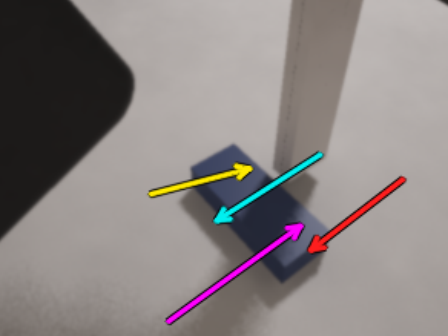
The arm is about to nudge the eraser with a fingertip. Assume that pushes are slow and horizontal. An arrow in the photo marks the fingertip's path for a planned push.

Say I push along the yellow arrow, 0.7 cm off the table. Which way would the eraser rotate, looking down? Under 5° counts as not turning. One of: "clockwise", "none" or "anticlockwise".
clockwise

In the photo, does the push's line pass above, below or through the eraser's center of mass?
Above it

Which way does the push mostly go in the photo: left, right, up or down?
right

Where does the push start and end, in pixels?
From [150, 194] to [249, 168]
